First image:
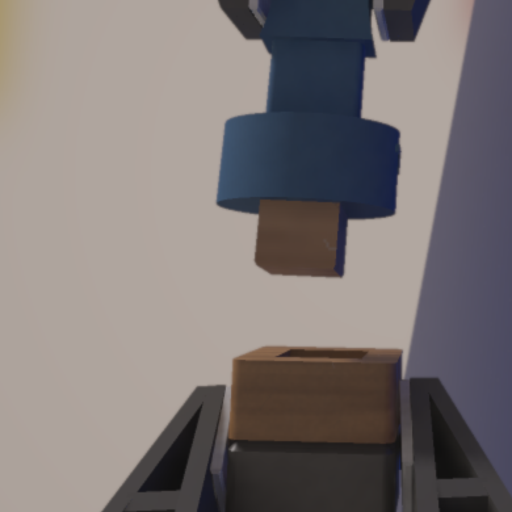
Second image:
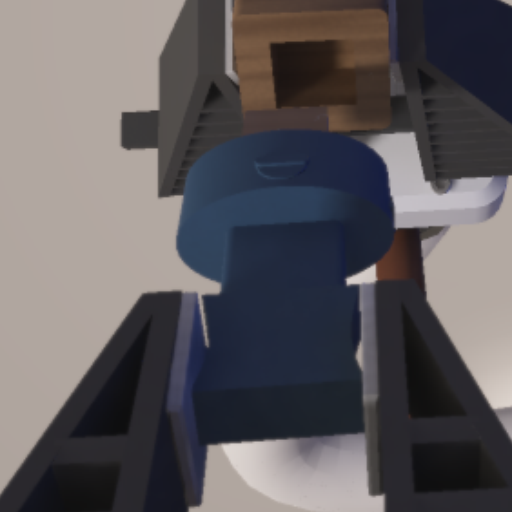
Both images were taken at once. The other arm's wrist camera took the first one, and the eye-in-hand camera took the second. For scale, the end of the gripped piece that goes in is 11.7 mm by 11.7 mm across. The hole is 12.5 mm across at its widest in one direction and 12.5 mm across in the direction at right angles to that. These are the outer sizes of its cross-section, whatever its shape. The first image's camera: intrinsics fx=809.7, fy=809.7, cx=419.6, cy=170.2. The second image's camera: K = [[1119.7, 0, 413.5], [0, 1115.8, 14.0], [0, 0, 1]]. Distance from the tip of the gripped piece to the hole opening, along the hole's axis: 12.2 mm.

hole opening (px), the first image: [324, 353]
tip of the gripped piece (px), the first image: [300, 271]
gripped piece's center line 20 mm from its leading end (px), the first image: [311, 143]
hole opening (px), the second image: [314, 74]
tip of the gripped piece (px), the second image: [289, 141]
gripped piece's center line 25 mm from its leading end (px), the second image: [285, 252]
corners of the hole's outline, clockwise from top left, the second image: [269, 42], [353, 38], [357, 104], [276, 108]
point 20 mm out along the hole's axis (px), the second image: [312, 162]
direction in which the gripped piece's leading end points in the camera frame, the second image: [-0.08, -0.45, 0.89]
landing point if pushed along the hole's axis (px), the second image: [291, 89]
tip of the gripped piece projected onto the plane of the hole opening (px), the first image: [297, 354]
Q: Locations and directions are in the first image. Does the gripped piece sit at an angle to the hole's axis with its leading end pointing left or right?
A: left
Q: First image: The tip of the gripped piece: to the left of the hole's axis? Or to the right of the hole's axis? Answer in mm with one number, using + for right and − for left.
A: -4.0
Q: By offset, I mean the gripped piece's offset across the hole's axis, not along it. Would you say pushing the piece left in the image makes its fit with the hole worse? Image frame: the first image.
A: Yes
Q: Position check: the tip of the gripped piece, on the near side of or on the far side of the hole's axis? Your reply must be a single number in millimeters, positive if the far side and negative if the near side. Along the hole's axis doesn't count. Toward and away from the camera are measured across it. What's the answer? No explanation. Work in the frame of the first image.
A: -2.1
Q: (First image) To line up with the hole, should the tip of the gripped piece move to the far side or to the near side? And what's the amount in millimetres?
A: far side, 2.1 mm
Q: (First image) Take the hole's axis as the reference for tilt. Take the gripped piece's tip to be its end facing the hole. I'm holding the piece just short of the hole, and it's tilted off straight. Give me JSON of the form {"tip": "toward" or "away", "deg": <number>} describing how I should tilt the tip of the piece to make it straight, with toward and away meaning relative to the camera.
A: {"tip": "away", "deg": 7}
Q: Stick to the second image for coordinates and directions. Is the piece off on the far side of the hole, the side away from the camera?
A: Yes
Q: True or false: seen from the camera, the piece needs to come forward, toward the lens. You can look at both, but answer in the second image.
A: True
